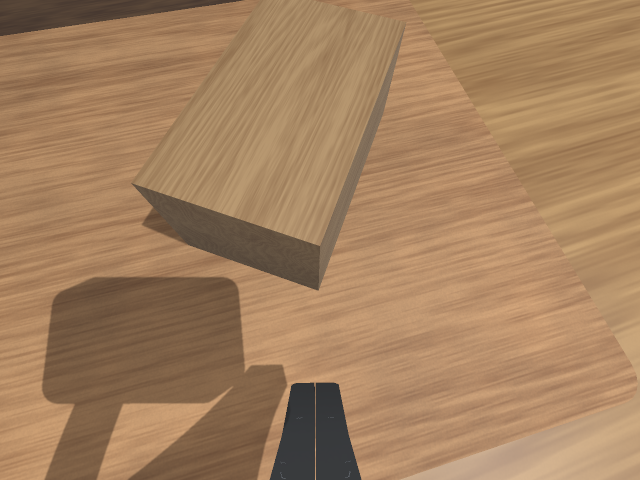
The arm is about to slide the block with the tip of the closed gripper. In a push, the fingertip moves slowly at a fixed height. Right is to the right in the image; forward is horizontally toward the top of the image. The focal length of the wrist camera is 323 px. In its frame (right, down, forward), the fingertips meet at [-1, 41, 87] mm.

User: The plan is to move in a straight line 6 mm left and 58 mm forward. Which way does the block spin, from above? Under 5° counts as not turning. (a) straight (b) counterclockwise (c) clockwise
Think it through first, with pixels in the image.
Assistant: The push goes from [315, 392] to [299, 206].
In the image, it goes mostly up.
The center of mass is at [292, 138]. Projected to the push's height, it's at [289, 107].
The push's line passes through the center of mass.
Pushing up, through the center of mass, slides it with almost no turn.
Answer: a

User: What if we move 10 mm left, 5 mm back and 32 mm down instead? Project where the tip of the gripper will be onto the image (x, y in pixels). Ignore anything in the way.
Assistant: [288, 405]

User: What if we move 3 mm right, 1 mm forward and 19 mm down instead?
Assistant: [325, 387]

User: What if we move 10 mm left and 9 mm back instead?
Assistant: [275, 432]

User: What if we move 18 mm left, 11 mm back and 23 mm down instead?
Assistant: [259, 427]
